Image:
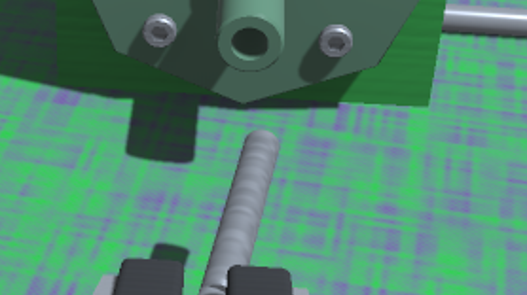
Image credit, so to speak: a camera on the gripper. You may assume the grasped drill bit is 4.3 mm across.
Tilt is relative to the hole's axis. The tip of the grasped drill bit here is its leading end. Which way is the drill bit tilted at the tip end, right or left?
Right
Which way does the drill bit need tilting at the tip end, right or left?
Left
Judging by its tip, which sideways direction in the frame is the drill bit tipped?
Right
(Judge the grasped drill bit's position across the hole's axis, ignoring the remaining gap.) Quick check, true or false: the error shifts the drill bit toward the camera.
False
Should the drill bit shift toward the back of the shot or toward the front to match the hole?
Toward the front
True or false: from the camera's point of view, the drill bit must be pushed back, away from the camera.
False
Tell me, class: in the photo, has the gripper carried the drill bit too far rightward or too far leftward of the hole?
It has carried it too far rightward.
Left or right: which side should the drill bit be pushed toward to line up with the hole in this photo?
left
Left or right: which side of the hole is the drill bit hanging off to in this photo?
right
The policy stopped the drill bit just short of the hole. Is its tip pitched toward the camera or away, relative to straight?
Its tip is pitched away from the camera.
